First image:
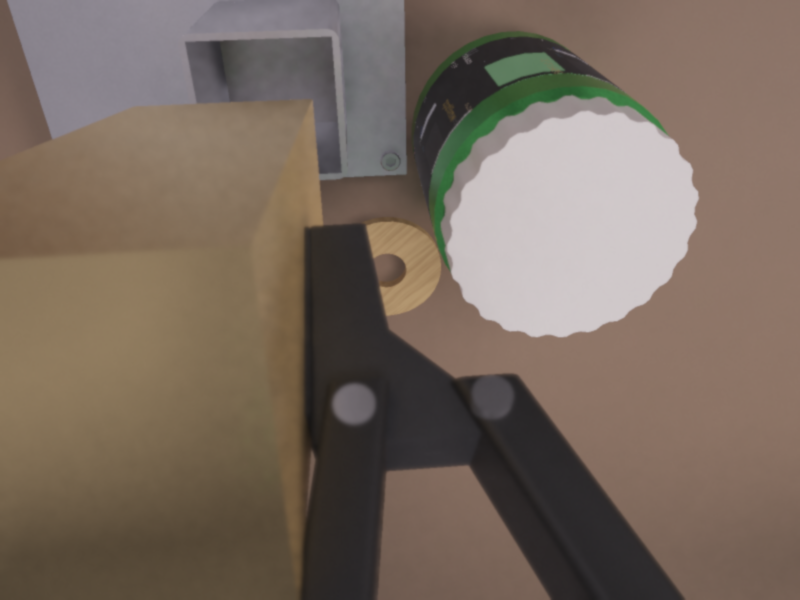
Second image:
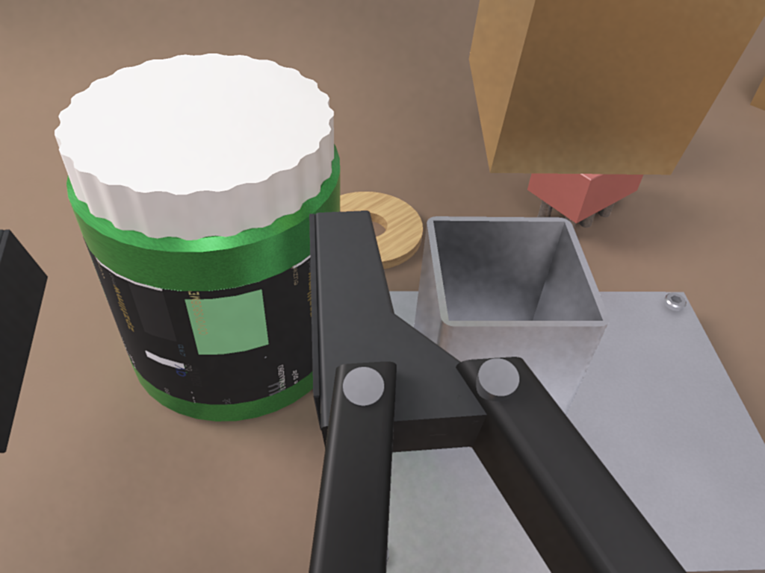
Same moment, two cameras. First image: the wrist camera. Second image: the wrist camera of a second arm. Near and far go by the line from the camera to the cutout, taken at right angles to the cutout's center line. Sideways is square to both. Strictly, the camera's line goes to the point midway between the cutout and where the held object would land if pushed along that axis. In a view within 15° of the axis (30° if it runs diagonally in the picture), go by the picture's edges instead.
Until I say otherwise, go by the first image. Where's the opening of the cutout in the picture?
x=268, y=111
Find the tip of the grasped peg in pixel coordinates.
x=235, y=189
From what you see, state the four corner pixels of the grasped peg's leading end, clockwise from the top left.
x=133, y=106, x=312, y=98, x=326, y=263, x=165, y=272
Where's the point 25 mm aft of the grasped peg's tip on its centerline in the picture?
x=212, y=225
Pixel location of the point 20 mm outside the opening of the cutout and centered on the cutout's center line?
x=260, y=139
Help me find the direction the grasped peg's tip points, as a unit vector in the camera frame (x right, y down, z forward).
[-0.08, -0.40, 0.91]
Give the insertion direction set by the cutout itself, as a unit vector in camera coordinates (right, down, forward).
[-0.08, -0.55, 0.83]
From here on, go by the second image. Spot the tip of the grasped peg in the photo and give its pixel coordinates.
x=562, y=112
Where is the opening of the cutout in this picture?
x=511, y=266
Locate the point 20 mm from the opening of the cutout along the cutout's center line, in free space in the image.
x=529, y=199
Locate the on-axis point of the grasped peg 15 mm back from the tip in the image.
x=586, y=46
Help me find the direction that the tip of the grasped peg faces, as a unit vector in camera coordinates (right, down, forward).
[-0.05, 0.57, 0.82]
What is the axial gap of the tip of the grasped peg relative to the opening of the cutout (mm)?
38.5
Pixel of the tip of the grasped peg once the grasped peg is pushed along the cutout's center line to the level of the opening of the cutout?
x=523, y=256
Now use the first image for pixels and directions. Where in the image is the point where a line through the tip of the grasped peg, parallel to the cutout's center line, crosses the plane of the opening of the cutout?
x=256, y=127
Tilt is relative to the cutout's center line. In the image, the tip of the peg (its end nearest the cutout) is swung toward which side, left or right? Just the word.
right
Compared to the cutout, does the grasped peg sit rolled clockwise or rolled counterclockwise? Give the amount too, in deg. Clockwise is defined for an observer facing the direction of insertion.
0°
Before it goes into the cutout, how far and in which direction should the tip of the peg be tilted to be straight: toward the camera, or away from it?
9° toward the camera
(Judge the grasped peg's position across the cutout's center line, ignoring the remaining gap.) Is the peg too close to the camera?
No.
